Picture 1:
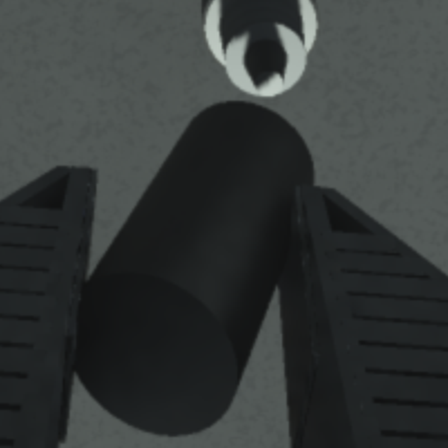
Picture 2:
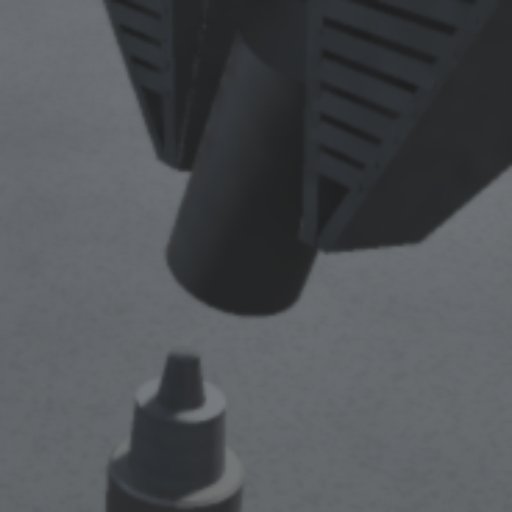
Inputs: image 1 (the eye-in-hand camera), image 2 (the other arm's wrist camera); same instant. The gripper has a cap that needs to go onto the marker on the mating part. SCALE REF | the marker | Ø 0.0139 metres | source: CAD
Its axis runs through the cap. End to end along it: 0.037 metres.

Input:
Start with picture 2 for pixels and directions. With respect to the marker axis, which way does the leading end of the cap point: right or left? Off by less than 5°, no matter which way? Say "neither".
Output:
Left
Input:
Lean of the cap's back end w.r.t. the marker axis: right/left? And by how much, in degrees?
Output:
Right, 12°
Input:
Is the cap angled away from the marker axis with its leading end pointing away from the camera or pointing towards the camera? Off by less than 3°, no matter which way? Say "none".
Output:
Away
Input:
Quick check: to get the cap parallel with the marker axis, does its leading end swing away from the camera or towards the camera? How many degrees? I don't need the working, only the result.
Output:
Towards, 15°
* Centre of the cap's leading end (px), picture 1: (246, 164)
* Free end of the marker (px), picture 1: (268, 83)
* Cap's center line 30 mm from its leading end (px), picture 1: (171, 311)
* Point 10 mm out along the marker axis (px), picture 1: (273, 121)
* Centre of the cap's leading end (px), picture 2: (233, 268)
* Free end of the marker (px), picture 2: (184, 353)
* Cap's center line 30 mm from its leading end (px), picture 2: (300, 90)
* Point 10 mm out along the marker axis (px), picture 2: (188, 288)
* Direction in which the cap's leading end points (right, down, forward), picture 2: [-0.20, 0.78, 0.60]
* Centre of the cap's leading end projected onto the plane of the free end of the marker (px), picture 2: (226, 356)
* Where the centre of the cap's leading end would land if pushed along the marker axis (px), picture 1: (242, 110)
